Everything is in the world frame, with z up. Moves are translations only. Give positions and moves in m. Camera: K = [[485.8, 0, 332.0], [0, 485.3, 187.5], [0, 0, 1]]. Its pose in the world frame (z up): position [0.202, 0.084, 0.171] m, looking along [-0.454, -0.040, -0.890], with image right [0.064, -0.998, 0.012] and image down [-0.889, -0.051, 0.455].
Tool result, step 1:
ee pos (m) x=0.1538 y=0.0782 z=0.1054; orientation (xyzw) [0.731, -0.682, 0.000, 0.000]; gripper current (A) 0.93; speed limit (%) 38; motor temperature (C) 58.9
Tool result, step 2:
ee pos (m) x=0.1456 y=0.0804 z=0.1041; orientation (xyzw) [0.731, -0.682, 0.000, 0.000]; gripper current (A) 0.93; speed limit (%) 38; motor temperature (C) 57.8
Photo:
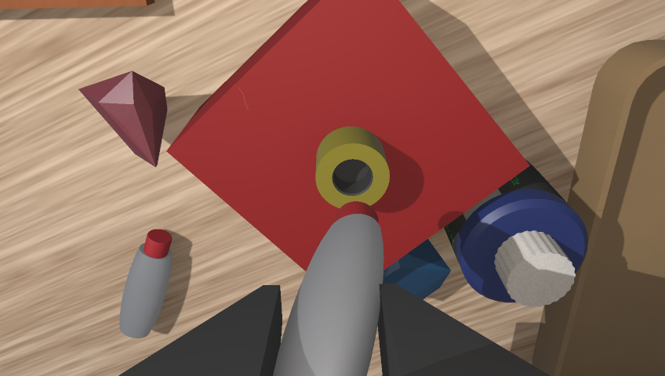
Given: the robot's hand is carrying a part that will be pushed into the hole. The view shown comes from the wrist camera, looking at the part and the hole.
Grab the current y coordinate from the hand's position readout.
0.0804
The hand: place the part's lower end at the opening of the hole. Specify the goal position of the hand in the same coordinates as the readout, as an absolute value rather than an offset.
x=0.1456 y=0.0805 z=0.0827
